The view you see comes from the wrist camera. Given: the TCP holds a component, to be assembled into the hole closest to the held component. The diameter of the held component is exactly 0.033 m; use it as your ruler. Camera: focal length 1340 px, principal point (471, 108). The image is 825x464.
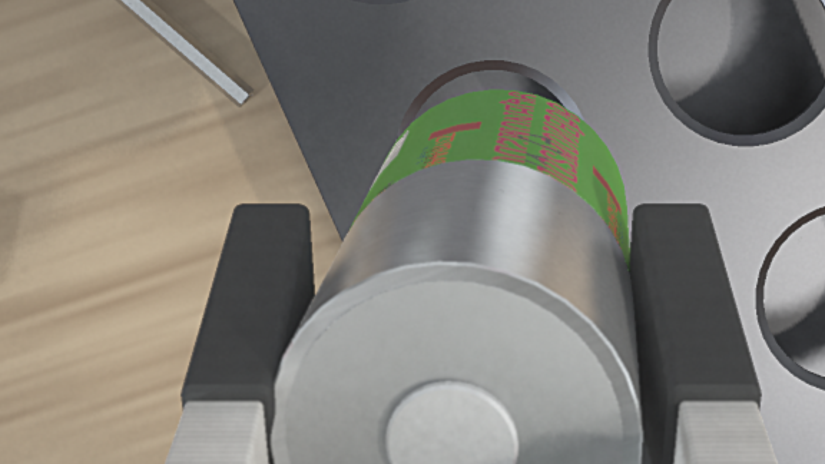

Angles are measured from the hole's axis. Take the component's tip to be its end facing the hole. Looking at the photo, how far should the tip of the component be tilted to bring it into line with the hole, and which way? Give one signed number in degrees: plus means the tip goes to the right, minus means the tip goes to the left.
-5°
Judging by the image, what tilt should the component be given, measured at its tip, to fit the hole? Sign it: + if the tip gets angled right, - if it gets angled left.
-5°
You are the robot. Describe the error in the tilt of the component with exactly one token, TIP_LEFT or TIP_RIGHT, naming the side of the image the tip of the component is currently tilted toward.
TIP_RIGHT
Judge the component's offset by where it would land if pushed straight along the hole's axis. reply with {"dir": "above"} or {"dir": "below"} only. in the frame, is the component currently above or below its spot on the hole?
{"dir": "above"}
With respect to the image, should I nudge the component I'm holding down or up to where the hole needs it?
down
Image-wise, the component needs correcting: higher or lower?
Lower
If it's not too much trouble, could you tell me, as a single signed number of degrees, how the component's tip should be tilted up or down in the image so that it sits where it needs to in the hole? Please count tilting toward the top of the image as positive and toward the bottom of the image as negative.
-10°
